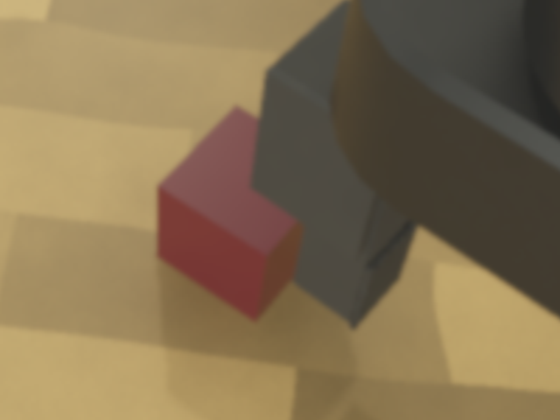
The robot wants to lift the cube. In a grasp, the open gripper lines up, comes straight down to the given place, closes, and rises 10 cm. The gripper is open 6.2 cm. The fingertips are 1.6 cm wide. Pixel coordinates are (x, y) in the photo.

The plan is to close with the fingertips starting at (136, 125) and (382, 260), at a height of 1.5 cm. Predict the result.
It's held firmly, and lifts cleanly.
